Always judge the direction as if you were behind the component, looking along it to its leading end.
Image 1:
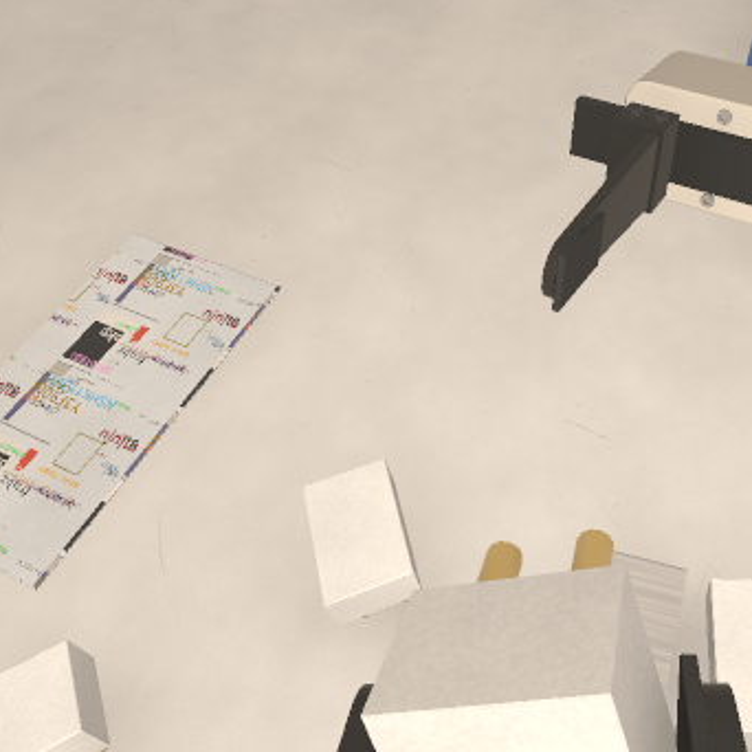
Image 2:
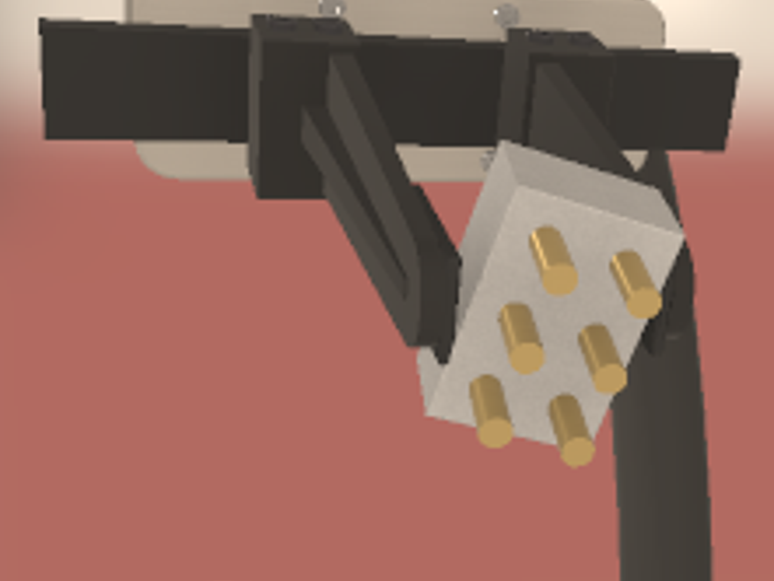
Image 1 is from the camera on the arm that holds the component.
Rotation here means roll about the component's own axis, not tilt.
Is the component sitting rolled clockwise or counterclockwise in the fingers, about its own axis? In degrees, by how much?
14 deg counterclockwise
